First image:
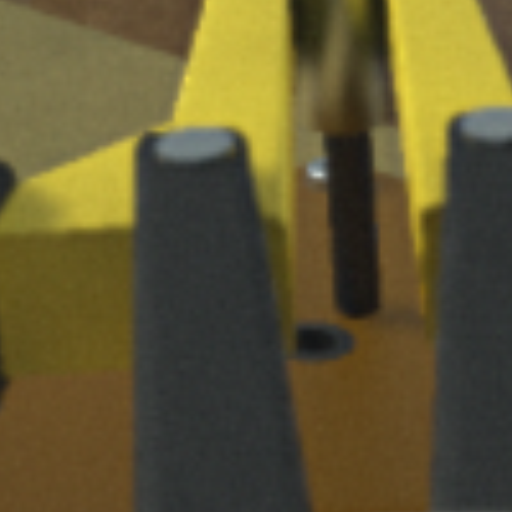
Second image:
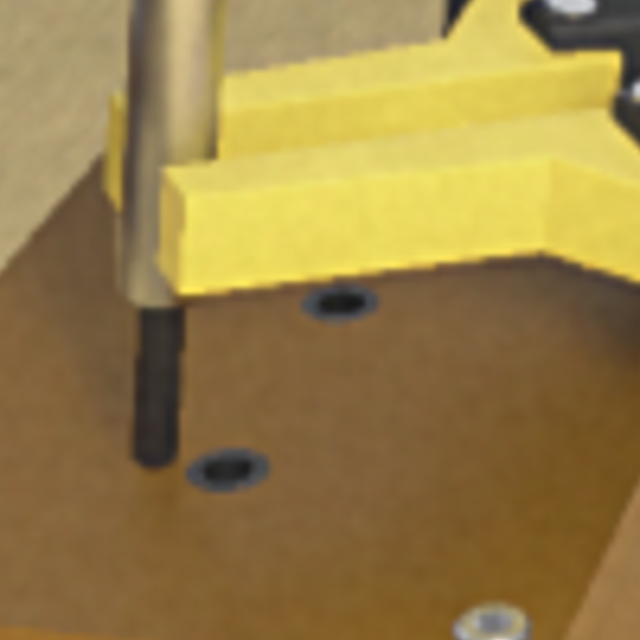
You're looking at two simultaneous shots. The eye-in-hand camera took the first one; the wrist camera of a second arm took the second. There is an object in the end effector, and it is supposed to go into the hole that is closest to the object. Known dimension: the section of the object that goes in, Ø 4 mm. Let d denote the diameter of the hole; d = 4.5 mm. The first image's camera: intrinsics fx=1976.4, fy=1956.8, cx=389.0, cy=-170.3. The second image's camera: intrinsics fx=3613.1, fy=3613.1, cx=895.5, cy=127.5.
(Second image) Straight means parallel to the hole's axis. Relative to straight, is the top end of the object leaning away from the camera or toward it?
It leans 3 degrees toward the camera.
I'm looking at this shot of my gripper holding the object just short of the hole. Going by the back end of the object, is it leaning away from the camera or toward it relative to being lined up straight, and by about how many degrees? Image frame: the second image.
Toward the camera, 3°
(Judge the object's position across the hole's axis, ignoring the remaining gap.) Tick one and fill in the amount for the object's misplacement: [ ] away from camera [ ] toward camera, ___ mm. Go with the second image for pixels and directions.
Away from camera, 2.2 mm
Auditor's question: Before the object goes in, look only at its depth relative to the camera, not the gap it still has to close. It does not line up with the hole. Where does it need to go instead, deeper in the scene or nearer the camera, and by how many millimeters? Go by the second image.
Nearer the camera, 2.2 mm
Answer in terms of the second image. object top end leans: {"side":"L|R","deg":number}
{"side":"R","deg":7}
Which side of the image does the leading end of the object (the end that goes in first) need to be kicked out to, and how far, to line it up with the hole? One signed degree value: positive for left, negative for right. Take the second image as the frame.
-7°
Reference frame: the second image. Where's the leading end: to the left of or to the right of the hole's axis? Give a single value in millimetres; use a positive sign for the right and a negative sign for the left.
-6.2
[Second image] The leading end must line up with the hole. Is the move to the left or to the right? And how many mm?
6.2 mm right
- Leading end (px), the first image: (358, 310)
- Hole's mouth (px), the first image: (310, 341)
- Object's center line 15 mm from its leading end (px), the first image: (348, 147)
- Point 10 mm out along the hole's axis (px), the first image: (314, 225)
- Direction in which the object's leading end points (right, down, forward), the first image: [0.05, 0.96, 0.28]
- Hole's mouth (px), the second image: (228, 470)
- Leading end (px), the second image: (154, 461)
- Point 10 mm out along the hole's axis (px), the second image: (220, 370)
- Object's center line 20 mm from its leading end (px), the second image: (164, 263)
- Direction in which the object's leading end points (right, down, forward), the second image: [-0.14, 0.88, 0.46]
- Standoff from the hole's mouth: 0.3 mm
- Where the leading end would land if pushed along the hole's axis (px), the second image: (154, 464)
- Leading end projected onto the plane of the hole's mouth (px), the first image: (358, 314)
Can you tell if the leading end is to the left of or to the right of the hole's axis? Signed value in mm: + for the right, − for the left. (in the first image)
3.8
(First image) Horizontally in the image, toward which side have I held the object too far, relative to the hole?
The right.
